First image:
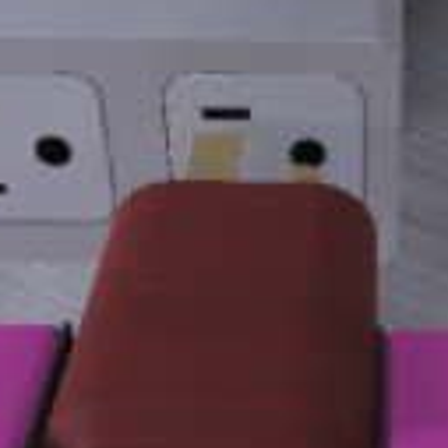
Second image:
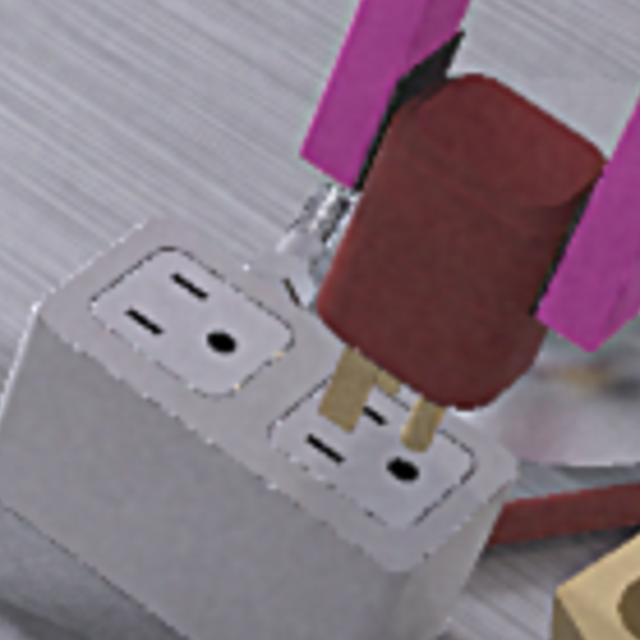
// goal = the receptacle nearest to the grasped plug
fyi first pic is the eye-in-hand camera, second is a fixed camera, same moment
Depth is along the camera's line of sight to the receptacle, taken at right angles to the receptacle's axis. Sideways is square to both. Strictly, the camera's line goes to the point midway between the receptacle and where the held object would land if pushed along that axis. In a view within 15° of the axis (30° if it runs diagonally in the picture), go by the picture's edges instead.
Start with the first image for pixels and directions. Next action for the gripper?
It's lined up and straight, so guide it straight in.
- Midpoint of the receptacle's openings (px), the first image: (265, 153)
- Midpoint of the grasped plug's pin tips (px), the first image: (261, 176)
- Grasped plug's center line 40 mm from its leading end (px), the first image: (230, 379)
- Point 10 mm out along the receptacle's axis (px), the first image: (260, 194)
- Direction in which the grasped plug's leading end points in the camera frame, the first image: [0.01, -0.59, 0.81]
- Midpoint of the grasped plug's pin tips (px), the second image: (383, 422)
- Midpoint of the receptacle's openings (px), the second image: (372, 448)
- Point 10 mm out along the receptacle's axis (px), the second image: (392, 404)
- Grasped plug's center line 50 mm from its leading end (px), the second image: (489, 187)
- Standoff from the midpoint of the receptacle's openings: 5.8 mm
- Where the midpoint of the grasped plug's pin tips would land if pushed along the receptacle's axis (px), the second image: (371, 448)
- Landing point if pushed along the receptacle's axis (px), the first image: (264, 153)
